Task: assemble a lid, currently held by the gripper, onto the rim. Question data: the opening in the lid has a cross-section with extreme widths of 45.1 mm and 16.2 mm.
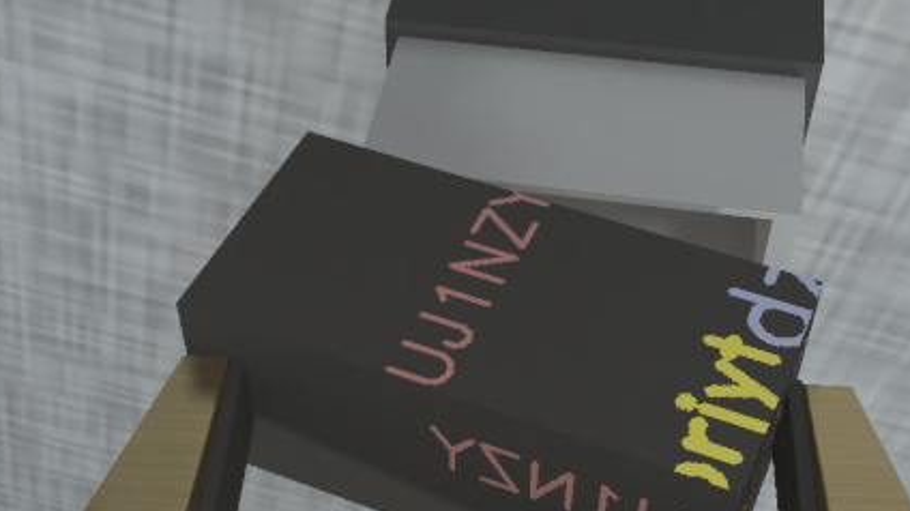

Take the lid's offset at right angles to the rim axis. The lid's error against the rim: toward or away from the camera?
Toward

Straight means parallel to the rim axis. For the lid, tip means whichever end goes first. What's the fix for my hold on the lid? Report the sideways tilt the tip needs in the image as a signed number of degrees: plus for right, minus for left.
-14°

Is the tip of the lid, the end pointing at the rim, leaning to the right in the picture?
Yes

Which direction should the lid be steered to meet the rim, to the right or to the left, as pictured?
It should be steered to the right.

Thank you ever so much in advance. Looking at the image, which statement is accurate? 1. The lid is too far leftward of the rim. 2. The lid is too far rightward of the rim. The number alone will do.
1

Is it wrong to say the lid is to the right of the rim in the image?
Yes
